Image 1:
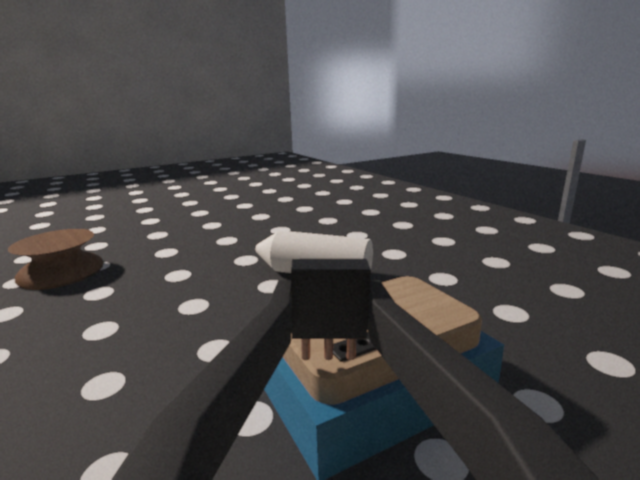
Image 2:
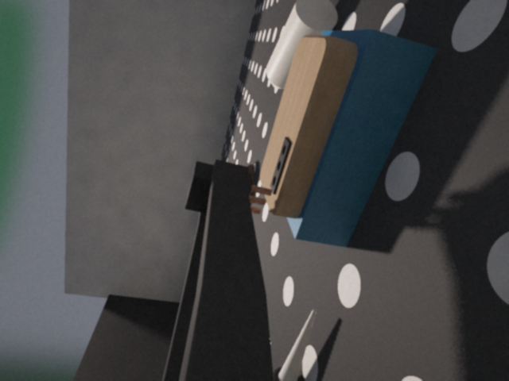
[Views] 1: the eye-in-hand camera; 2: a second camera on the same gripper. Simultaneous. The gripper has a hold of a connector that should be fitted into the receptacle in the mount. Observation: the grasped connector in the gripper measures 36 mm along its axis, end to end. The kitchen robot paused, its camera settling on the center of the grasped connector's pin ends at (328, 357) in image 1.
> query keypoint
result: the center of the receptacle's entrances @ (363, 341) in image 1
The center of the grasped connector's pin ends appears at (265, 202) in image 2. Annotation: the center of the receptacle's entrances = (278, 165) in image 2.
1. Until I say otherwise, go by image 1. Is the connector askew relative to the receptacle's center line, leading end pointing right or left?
Left

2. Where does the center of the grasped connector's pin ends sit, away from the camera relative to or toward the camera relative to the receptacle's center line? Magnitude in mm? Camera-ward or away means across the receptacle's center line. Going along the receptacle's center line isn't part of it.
Toward, 13.4 mm

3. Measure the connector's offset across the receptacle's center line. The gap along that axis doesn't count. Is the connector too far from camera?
No

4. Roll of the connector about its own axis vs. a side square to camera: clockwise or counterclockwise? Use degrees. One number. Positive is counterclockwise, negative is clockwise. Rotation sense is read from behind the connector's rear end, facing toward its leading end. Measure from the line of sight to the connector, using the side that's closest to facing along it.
+4

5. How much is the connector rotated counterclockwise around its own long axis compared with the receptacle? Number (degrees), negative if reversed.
-26

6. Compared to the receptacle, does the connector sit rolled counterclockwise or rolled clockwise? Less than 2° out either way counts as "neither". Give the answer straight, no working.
Clockwise

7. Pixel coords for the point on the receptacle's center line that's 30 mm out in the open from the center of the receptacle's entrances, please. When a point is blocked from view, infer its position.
(363, 270)

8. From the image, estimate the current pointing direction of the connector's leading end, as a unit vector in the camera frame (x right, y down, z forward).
[0.00, 0.94, 0.34]

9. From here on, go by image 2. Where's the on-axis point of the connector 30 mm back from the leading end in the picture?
(203, 188)

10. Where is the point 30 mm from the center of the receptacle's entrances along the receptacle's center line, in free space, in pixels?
(215, 152)

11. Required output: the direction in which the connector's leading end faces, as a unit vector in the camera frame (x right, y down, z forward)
[0.96, 0.21, 0.21]

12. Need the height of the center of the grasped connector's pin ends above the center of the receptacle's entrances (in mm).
2.4 mm

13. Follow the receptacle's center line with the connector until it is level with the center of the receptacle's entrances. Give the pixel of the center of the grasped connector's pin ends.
(270, 203)

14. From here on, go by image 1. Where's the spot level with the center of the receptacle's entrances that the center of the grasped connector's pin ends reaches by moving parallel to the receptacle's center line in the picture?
(328, 363)

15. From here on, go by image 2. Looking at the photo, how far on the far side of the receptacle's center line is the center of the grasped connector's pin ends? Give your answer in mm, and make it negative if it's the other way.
+2.4

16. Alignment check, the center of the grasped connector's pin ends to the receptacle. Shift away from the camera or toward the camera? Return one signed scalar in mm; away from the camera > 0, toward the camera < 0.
-2.4

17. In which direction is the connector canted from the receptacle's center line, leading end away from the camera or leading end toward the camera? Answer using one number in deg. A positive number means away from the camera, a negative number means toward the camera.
+1
